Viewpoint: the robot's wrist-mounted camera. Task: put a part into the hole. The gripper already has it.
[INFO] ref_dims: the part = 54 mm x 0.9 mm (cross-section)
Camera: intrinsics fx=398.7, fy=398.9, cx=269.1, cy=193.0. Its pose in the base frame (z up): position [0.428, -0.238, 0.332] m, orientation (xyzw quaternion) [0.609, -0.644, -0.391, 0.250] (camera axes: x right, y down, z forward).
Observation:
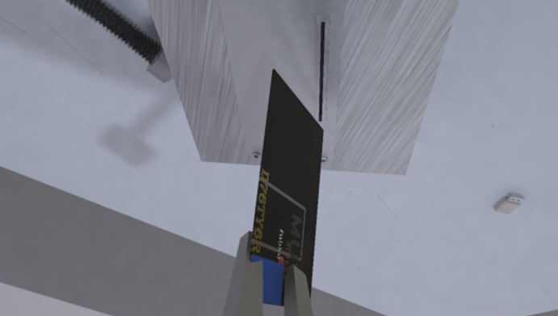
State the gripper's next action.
Tilt the part's rear end 3 deg left and 19 deg towards the camera, pivoting on its tip. Turn it 20 deg clockwise, as seen from its rear end. Move the part 7 mm right and 2 mm towards the camera. Then slide it straight in.
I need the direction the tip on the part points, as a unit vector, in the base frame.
[0.32, -0.01, -0.95]
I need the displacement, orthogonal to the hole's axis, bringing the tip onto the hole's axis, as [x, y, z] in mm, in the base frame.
[0.6, -7.5, 0.0]
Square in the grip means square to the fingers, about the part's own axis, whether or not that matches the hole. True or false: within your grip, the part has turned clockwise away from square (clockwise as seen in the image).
True
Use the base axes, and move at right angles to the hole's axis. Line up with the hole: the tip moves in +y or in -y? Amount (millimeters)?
-y, 7 mm
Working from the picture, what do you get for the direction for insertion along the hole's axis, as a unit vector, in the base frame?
[0.00, 0.00, -1.00]
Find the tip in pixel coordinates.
(301, 103)
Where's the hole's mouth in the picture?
(321, 77)
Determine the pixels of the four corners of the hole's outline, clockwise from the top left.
(320, 23), (325, 23), (321, 120), (318, 120)
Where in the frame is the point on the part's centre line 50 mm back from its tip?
(290, 213)
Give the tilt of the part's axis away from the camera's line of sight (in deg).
61 deg
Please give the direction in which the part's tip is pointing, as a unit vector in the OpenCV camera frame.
[0.11, -0.95, 0.28]
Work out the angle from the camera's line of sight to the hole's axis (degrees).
38 deg
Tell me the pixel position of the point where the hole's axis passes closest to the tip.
(318, 102)
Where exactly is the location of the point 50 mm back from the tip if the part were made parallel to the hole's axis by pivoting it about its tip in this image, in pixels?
(286, 195)
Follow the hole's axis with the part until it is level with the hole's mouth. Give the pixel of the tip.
(305, 79)
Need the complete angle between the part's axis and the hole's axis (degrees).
19 deg
